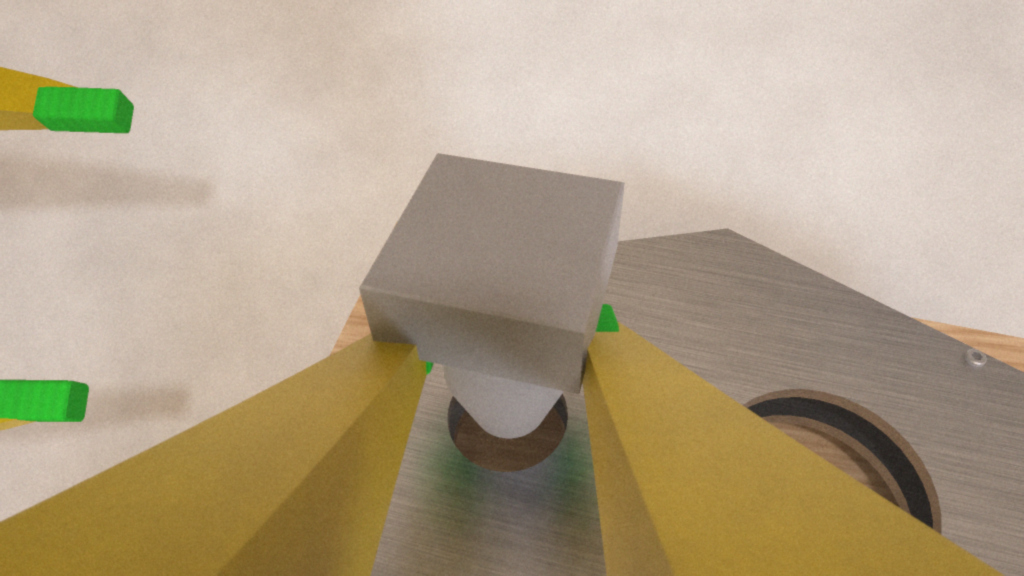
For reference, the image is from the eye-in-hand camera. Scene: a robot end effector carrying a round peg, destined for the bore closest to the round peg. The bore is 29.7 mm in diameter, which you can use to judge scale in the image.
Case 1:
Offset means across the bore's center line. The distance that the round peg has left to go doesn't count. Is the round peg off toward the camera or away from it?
away
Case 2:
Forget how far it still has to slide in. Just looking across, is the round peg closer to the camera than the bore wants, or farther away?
farther away
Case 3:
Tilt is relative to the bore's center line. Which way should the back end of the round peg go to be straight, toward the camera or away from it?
Toward the camera, by 6°.
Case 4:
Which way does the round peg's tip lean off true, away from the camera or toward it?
Toward
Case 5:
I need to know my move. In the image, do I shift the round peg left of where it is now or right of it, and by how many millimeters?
Left of it, 0.7 mm
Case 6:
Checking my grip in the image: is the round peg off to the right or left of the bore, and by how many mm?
Right, 0.7 mm
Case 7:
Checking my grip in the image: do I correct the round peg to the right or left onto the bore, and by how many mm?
Left, 0.7 mm
